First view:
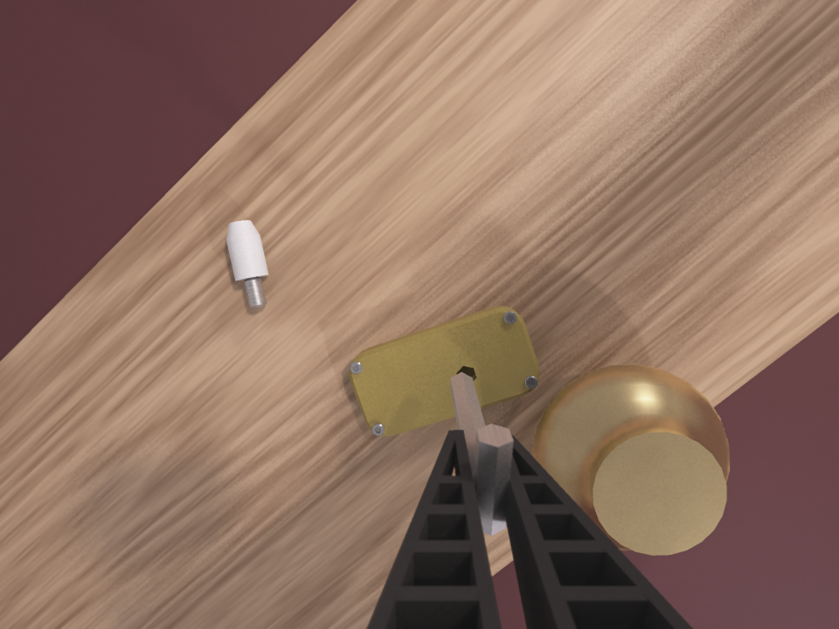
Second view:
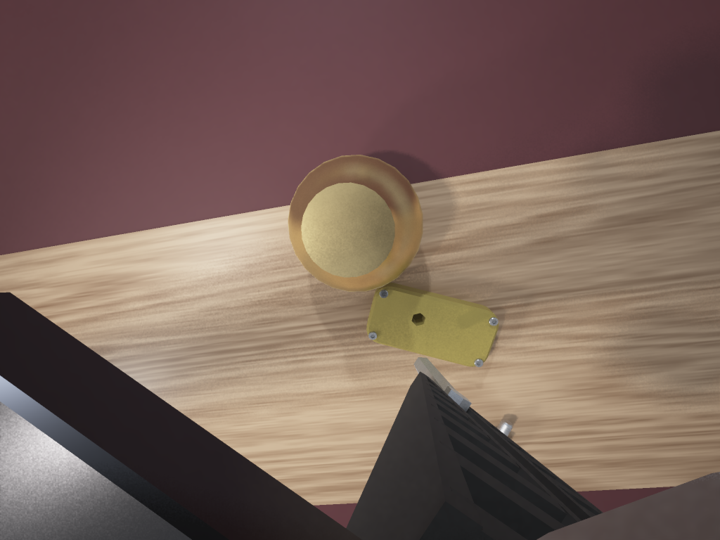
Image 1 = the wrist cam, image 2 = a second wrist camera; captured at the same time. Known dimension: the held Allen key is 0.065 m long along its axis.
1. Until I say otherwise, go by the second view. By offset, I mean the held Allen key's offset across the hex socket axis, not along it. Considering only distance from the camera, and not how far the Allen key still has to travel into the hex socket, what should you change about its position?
Move it closer to the camera
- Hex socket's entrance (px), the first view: (466, 375)
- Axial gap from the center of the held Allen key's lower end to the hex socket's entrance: 43.8 mm
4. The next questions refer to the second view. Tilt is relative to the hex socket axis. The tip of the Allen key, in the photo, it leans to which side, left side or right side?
left
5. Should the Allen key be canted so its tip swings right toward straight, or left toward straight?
Right
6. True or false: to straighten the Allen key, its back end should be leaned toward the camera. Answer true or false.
false
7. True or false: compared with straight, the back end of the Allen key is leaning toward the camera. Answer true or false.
true
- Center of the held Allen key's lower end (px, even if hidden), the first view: (461, 382)
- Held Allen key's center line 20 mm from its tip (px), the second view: (429, 374)
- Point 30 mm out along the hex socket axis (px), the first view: (467, 393)
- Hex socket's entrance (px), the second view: (418, 319)
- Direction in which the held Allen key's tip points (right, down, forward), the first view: [-0.04, -0.38, 0.93]
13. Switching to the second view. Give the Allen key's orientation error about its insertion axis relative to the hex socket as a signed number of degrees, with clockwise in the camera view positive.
20°
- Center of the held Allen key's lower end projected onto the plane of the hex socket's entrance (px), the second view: (414, 330)
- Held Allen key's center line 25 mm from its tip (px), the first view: (470, 423)
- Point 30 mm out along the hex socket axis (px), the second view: (423, 339)
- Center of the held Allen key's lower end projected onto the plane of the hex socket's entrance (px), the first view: (460, 358)
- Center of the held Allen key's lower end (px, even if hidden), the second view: (421, 364)
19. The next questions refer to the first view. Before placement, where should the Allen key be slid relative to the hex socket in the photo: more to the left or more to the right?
It should be slid more to the right.
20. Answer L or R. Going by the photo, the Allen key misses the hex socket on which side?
L
